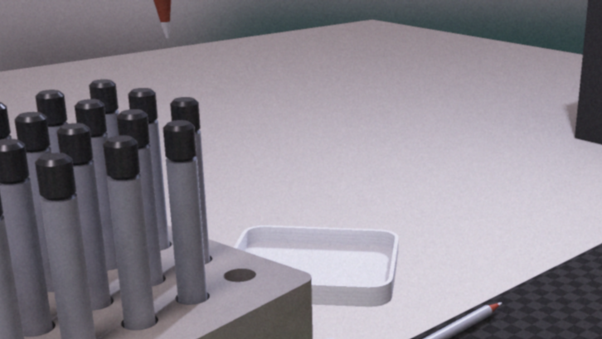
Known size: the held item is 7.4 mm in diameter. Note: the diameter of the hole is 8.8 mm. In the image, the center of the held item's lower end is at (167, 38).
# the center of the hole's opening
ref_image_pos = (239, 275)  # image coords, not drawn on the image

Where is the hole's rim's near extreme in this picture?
(240, 281)
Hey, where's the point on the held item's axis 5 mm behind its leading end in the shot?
(164, 16)
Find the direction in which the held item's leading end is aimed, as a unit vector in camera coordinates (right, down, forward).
[0.03, 0.92, 0.38]
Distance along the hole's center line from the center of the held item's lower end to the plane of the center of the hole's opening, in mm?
64.7 mm
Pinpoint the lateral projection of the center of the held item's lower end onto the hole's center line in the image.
(225, 32)
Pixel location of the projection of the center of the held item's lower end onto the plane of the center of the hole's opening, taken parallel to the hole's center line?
(188, 287)
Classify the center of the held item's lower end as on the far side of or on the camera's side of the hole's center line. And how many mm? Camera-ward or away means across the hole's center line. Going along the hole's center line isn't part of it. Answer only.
camera's side, 5.5 mm
